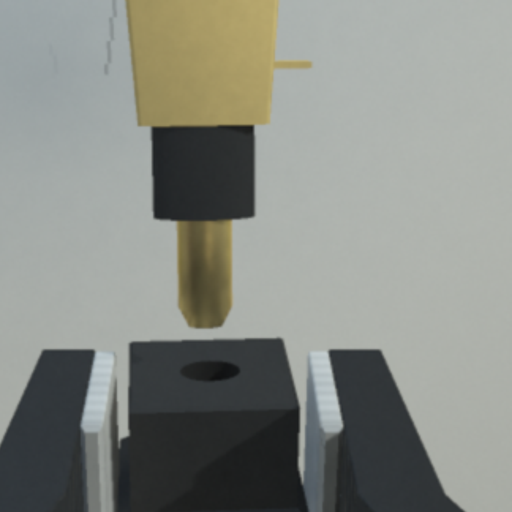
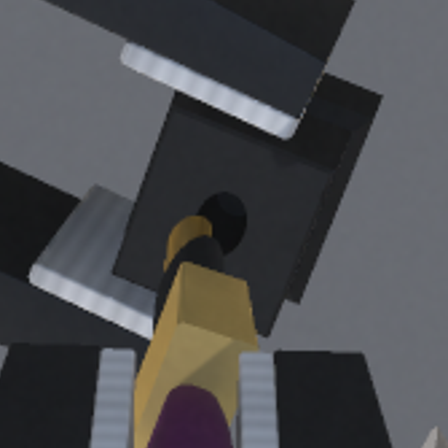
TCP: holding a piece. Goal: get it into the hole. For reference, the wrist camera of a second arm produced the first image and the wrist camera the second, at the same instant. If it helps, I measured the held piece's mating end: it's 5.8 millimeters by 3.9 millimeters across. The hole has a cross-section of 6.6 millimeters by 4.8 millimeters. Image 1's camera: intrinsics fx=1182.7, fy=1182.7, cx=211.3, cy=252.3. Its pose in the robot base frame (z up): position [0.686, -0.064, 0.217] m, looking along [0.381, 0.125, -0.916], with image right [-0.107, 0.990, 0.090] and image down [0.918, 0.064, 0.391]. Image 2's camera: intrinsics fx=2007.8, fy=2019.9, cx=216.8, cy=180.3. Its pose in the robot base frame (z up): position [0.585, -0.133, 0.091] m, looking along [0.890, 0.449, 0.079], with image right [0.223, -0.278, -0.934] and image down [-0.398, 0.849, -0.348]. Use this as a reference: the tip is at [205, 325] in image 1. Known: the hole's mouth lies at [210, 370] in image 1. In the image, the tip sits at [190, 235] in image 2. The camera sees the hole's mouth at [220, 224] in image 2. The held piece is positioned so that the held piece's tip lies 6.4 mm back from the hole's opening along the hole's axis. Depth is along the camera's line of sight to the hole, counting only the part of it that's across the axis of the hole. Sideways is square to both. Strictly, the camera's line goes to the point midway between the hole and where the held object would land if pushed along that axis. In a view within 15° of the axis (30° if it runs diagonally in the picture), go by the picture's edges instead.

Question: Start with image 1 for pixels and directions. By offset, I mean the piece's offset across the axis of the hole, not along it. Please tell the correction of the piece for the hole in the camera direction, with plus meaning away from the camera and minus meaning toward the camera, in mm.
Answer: +2 mm
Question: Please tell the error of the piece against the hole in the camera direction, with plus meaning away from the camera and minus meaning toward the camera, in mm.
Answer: -2 mm
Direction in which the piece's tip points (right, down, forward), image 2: [0.00, -0.37, 0.93]
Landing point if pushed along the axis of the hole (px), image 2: [203, 211]
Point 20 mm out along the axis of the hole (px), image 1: [210, 197]
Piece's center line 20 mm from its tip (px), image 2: [187, 336]
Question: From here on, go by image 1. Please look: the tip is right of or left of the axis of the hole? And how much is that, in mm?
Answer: 0 mm
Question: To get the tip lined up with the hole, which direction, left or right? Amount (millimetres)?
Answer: 0 mm
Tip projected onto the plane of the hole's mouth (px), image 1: [205, 379]
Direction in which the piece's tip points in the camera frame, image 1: [0.01, 0.98, 0.20]
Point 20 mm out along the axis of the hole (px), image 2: [176, 305]
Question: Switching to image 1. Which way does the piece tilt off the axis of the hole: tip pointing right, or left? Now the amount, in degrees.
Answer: Right, 1°
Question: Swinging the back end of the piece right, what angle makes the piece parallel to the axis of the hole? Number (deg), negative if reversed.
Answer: +1
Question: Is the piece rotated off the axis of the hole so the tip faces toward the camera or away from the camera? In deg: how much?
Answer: Toward, 11°
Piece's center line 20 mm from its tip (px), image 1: [203, 135]
